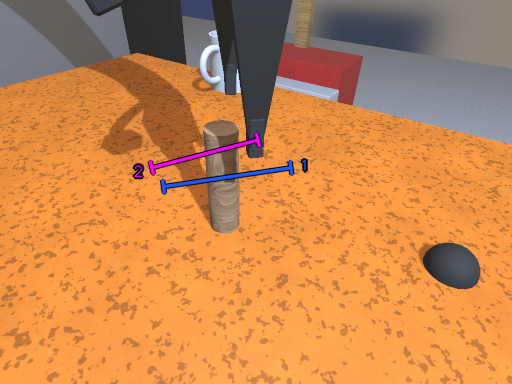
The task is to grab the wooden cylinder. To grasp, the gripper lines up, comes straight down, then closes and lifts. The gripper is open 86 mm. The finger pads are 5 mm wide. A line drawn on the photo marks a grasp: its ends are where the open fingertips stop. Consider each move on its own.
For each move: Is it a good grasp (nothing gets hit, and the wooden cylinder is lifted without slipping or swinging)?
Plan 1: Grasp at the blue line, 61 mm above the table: No.
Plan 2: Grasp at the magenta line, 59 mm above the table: No.
